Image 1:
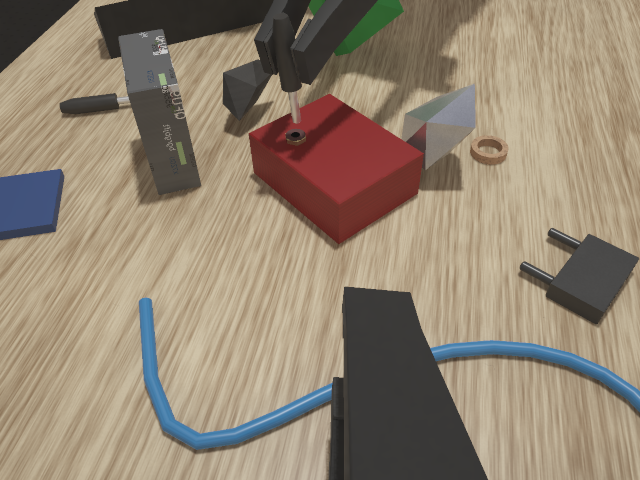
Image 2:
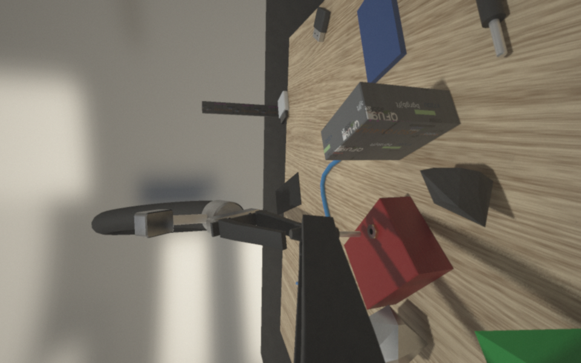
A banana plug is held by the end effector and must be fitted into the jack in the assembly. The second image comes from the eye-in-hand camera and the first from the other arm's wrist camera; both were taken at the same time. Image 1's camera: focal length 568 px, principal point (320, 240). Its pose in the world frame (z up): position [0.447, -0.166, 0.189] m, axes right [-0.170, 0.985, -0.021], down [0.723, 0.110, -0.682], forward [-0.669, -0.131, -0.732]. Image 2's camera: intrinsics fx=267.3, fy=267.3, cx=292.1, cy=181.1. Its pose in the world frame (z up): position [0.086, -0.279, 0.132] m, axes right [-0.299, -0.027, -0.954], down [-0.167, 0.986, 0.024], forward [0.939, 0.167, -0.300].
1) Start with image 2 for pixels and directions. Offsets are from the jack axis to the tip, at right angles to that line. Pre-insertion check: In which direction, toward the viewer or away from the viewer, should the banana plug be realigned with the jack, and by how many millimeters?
Toward the viewer, 1 mm
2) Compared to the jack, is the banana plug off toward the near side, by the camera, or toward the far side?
Toward the far side, 1 mm.
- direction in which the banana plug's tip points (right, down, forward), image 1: [0.11, 0.70, 0.70]
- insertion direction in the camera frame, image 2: [0.95, -0.02, 0.30]
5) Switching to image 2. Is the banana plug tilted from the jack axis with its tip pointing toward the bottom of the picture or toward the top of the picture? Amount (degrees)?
down, 4.3°
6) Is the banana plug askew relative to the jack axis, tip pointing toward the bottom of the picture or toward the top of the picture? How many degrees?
down, 4.3°
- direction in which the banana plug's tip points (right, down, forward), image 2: [0.94, 0.06, 0.33]
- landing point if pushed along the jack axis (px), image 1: (298, 136)
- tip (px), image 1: (297, 121)
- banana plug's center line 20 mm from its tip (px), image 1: (291, 82)
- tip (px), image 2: (360, 233)
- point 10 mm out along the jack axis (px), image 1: (294, 116)
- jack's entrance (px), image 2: (371, 231)
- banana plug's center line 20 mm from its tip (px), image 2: (333, 234)
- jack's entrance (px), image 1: (295, 134)
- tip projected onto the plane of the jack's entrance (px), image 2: (370, 233)
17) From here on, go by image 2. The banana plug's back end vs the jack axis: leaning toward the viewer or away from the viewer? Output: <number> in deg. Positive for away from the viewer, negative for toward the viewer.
-3.1
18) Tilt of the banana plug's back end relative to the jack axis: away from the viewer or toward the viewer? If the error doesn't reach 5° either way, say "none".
none
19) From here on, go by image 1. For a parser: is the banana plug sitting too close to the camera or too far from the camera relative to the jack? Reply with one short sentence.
It is too close to the camera.
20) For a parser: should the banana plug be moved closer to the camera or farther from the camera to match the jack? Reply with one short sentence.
It should be moved farther from the camera.
